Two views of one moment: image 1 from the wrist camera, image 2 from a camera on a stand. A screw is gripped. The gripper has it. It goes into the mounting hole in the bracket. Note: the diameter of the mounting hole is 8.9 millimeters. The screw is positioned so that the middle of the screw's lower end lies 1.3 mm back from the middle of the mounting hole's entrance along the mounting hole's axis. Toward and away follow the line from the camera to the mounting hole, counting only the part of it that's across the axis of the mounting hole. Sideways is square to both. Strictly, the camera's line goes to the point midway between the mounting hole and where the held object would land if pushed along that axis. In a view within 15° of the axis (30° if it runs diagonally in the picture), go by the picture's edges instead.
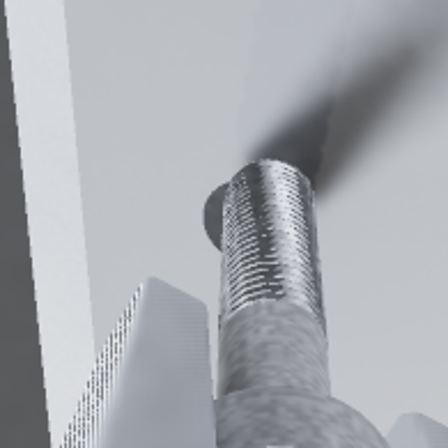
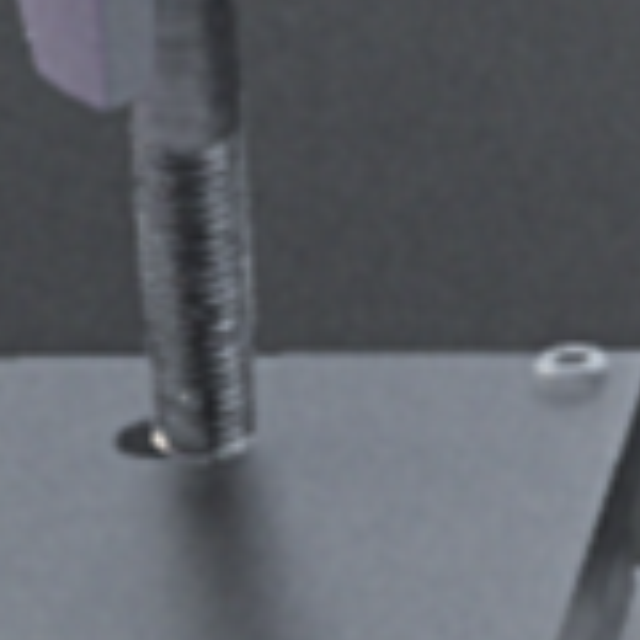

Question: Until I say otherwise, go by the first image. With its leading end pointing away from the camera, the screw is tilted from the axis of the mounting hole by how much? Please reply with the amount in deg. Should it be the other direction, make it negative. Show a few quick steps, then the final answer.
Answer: Leading end at (269, 199)
30 mm back along its center line: (272, 358)
If it were straight, that would be at (153, 397)
The difference has a component of 80.8 px toward the camera
At about 11.11 px/mm, that's 80.8 / 11.11 = 7.3 mm
Its back end leans asin(7.3 / 30) = 14° that way, so its leading end points away from the camera
Answer: 14

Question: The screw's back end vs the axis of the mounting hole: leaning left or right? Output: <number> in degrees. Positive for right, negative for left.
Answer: 11

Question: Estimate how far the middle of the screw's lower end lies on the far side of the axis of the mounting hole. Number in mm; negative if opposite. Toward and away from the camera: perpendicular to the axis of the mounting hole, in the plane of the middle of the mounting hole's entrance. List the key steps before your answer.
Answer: The first image: leading end at (269, 199), mounting hole at (250, 223)
The second image: leading end at (206, 431), mounting hole at (171, 435)
Let g be the gap along the axis, d the offset away from the first image's camera, and s the offset to the right in the first image
s ≈ 0.4 mm
In the first image it looks -2.7 mm out along the axis: 0.56 g + 0.83 d = -2.7
In the second image it looks 0.0 mm out along the axis: 0.93 g + 0.27 d - 0.27 s = 0.0
Solving: g = 1.3 mm, d = -4.1 mm
Answer: -4.1
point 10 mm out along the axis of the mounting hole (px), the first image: (216, 281)
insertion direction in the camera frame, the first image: [0.27, -0.40, 0.87]
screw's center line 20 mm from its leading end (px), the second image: (193, 217)
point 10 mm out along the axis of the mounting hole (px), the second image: (157, 312)
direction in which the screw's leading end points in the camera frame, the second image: [-0.02, 0.81, 0.58]
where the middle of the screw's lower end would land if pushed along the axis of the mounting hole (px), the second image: (207, 447)
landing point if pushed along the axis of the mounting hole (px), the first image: (272, 192)
